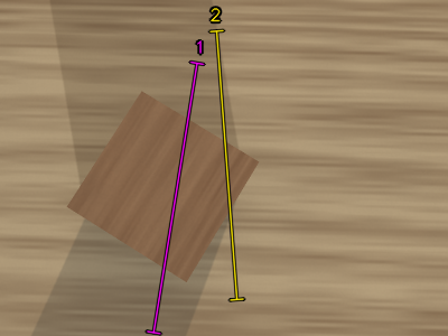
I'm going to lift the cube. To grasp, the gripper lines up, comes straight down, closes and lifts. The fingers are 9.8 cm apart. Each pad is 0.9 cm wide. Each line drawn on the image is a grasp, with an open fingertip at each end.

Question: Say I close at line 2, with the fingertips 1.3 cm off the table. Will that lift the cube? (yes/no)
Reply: no
